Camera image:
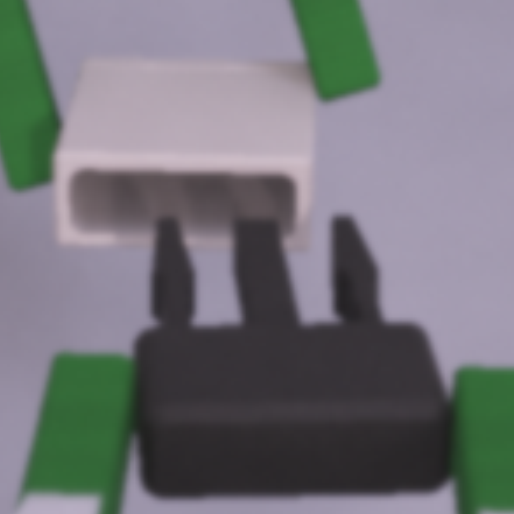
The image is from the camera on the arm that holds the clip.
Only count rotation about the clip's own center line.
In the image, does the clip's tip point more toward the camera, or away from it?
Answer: away
